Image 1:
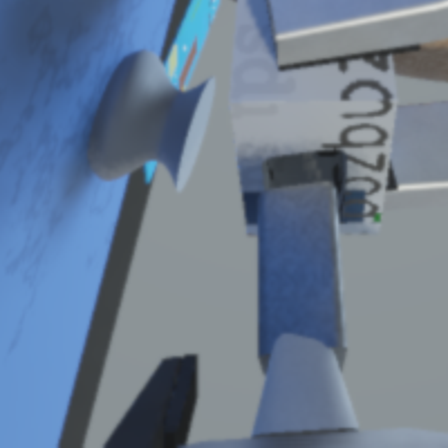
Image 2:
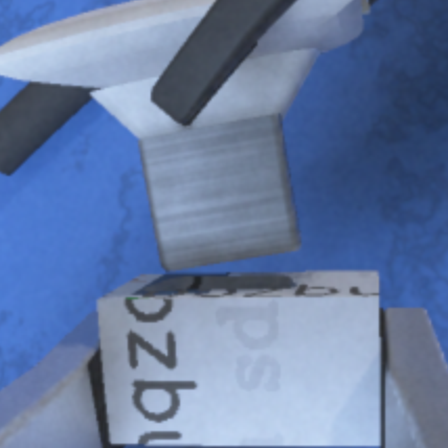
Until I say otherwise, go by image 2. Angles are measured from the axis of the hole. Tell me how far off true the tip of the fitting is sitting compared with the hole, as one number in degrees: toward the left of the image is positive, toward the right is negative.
-8°

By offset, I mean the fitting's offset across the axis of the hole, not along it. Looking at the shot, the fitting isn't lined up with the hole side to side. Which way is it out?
Right

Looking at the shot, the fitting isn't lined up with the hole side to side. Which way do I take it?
Left

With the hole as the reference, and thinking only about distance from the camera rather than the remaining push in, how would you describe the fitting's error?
Further from the camera than the target

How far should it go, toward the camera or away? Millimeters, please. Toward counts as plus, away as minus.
+1 mm
